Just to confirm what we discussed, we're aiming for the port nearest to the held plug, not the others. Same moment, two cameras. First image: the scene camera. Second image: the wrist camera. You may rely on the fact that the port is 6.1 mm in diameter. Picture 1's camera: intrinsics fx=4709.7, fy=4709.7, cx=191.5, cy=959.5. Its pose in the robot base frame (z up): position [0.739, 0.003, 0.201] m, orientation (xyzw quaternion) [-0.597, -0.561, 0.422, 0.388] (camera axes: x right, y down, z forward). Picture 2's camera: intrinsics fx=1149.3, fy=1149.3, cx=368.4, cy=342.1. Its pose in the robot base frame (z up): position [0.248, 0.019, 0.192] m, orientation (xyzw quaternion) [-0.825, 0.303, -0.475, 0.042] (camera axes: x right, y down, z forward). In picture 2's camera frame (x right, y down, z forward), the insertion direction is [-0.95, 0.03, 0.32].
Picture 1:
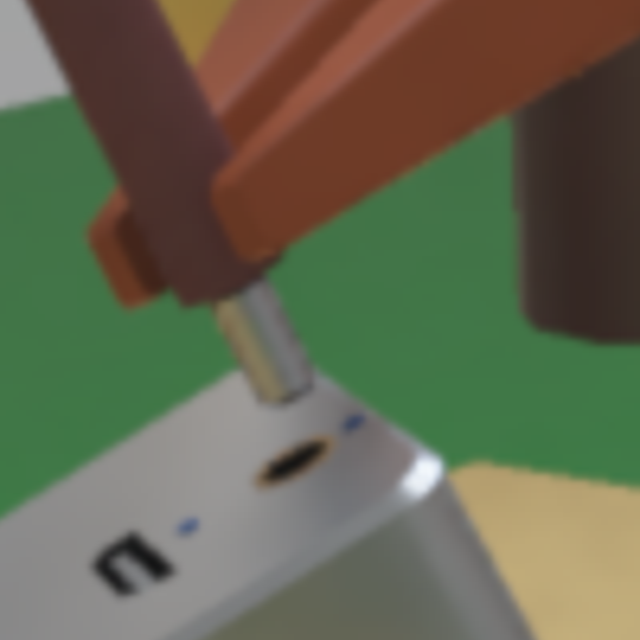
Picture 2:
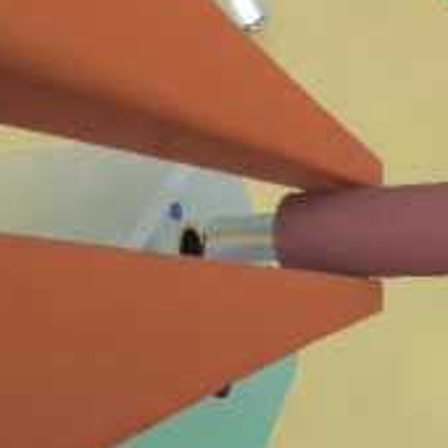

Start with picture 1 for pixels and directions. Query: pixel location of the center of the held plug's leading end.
(292, 397)
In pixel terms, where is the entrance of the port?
(294, 462)
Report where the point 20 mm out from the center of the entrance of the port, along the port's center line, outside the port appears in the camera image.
(180, 259)
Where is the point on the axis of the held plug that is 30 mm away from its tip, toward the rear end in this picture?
(128, 73)
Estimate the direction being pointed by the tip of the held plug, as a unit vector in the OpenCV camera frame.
[0.45, 0.85, 0.28]
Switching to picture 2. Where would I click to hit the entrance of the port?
(191, 252)
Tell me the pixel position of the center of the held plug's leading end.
(212, 240)
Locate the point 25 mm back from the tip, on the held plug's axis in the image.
(409, 231)
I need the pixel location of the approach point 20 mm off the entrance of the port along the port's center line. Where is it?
(349, 242)
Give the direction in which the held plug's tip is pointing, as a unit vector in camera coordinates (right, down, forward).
[-0.90, 0.00, 0.44]
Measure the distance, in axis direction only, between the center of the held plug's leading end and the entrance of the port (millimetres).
4.3 mm
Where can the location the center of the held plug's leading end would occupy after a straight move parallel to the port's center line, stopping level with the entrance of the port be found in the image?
(179, 242)
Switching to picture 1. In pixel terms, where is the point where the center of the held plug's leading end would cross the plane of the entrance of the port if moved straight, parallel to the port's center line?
(316, 440)
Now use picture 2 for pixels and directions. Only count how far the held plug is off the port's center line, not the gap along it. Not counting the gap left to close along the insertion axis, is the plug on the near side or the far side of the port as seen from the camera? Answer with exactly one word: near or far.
near
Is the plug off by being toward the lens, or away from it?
Toward the lens, 2.9 mm.
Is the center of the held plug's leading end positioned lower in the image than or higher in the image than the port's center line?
Higher
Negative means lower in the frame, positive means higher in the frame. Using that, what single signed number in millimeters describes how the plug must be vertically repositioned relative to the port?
-1.3 mm
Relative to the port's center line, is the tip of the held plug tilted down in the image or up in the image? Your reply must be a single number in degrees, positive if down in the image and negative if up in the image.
-1
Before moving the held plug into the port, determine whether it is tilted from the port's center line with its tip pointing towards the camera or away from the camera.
Away
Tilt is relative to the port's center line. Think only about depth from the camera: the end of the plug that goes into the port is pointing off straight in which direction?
Away from the camera
